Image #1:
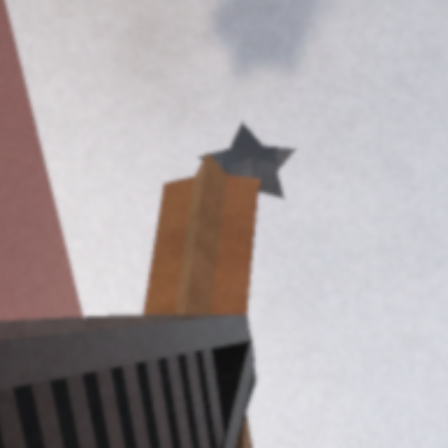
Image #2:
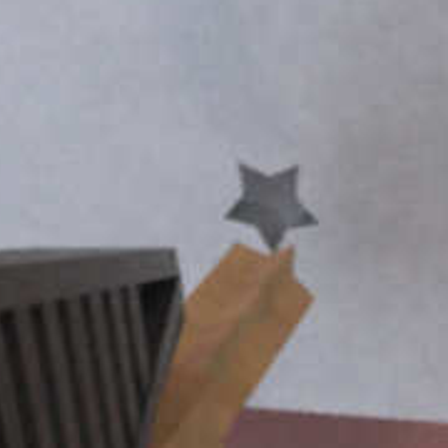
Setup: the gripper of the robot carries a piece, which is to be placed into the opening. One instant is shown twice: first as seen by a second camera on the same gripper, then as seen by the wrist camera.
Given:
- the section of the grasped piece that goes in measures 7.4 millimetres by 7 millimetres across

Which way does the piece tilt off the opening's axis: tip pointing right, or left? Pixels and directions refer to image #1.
right

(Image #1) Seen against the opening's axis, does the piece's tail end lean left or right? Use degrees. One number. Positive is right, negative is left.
-4.5

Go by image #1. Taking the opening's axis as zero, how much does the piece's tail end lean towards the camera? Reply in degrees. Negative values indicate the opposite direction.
-0.8

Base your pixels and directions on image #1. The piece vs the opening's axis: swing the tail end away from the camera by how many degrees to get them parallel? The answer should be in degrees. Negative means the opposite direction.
-0.8

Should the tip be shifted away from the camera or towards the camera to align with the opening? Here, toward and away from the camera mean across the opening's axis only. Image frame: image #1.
away

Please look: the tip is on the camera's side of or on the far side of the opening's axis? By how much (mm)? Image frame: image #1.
camera's side, 3.1 mm

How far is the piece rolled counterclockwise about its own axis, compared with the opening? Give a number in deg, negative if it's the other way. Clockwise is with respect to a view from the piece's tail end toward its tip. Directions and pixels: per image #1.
-0.2

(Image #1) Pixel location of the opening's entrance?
(249, 166)

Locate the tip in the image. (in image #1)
(214, 194)

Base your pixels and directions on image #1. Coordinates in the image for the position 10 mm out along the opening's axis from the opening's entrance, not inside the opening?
(252, 235)

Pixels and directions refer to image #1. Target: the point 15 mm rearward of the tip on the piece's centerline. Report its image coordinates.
(199, 311)

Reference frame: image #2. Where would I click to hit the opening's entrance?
(270, 204)

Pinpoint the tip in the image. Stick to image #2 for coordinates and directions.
(267, 281)

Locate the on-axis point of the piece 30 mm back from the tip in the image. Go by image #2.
(153, 432)

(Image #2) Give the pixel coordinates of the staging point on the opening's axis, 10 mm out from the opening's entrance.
(228, 241)

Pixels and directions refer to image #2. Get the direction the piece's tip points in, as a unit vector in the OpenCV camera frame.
[0.09, -0.41, 0.91]

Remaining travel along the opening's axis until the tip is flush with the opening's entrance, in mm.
8.9 mm

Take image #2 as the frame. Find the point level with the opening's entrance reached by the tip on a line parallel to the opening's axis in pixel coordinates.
(302, 247)

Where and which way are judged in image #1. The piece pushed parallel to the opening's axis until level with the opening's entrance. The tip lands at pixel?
(212, 133)
